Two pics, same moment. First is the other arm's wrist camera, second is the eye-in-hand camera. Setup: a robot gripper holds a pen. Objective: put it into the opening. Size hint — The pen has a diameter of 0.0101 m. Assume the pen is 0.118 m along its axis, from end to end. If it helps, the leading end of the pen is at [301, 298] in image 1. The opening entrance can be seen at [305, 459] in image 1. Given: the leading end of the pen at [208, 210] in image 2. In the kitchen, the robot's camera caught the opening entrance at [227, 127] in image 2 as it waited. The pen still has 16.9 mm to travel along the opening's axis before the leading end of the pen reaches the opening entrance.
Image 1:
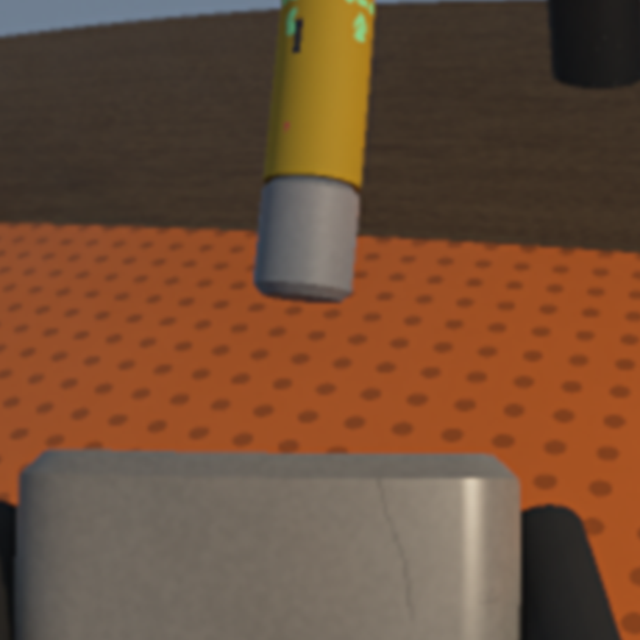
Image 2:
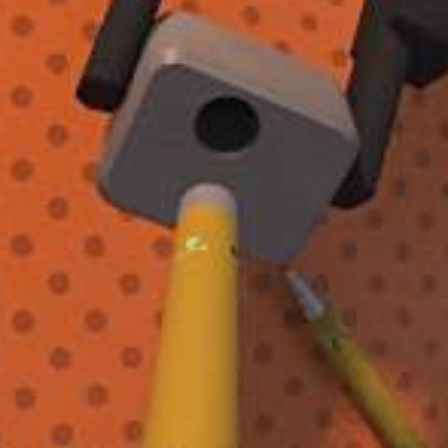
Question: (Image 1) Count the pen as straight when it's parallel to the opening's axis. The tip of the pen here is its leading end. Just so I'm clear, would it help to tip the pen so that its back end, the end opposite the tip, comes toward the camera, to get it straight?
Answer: No

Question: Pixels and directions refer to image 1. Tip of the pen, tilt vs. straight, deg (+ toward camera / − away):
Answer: -8°

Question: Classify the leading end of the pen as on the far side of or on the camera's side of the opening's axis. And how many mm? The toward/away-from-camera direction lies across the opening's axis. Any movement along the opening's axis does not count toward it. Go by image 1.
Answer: 9 mm to the far side

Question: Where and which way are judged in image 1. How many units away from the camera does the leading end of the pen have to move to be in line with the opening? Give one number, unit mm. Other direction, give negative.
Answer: -9

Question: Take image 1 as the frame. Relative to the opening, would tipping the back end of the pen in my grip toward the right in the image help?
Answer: No

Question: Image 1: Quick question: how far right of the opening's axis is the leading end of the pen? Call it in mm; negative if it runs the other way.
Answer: -1
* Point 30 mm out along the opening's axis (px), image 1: [306, 145]
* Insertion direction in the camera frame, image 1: [-0.01, 0.98, -0.20]
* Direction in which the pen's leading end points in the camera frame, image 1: [-0.10, 0.99, -0.06]
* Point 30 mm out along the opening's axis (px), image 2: [230, 203]
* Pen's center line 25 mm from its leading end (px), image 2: [204, 264]
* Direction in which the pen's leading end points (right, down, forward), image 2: [0.06, -0.39, 0.92]
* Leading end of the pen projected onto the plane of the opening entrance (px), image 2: [208, 167]
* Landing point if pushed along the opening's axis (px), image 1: [300, 465]

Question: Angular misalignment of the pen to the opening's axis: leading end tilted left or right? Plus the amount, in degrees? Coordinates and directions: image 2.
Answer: 1° right

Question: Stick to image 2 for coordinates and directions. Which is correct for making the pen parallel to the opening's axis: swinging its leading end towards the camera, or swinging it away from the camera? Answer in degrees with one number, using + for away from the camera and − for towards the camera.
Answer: -9

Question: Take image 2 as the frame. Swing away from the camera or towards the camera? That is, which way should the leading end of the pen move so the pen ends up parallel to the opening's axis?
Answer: Towards
